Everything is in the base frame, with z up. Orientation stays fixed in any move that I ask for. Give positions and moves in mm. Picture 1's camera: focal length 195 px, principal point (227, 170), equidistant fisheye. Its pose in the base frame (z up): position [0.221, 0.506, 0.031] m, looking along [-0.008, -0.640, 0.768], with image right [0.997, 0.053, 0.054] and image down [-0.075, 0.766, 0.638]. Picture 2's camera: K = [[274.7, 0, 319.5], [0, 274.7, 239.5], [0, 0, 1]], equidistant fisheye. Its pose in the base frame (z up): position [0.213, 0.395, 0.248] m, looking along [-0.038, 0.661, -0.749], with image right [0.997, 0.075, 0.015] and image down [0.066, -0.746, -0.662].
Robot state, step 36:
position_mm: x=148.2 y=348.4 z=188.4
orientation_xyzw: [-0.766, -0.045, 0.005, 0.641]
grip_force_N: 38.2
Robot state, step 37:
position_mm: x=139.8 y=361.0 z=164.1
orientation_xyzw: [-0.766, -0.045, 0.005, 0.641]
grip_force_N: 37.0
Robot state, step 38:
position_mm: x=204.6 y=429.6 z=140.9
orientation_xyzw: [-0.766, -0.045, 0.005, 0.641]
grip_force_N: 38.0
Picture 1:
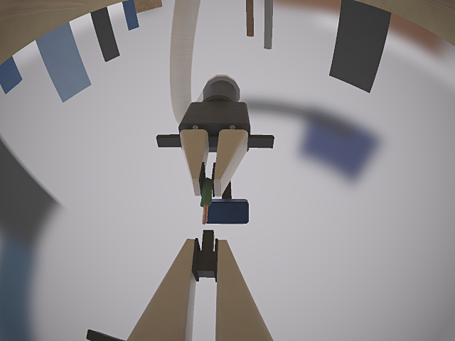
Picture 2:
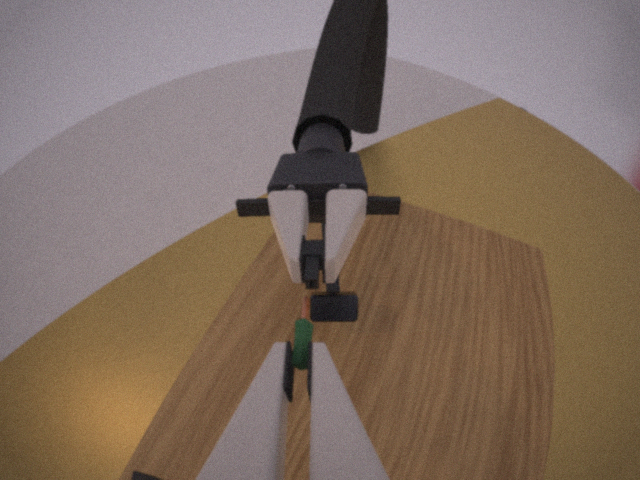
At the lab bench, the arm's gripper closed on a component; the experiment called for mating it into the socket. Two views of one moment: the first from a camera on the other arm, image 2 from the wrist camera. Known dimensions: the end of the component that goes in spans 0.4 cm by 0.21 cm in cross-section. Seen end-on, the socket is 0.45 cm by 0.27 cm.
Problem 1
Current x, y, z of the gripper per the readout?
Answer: x=204.6 y=429.6 z=140.9
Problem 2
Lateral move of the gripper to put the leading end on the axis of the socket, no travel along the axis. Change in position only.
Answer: x=2.1 y=1.2 z=5.6
